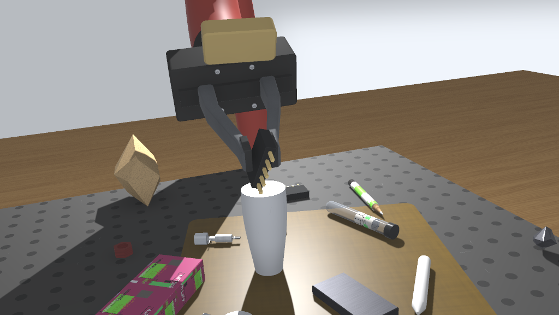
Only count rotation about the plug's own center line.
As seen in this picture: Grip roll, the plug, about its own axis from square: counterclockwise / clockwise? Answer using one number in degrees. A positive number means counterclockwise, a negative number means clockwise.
-19.5

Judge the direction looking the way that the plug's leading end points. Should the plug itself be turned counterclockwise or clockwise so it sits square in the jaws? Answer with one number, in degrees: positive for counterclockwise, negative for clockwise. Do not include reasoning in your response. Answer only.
-19.5

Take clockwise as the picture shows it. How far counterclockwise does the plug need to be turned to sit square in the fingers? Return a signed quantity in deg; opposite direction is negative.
19.5

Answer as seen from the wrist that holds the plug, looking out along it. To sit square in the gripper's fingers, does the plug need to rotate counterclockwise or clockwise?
Clockwise
